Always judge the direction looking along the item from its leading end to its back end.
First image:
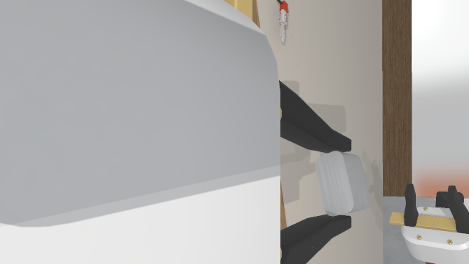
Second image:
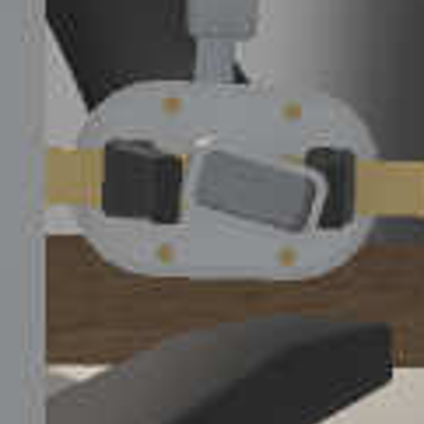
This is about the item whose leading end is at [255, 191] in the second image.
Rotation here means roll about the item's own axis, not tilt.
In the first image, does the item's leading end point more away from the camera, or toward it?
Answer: away
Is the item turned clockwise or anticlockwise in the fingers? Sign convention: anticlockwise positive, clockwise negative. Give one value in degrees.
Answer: -15
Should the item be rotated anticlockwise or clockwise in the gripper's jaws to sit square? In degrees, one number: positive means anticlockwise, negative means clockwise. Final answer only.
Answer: +15
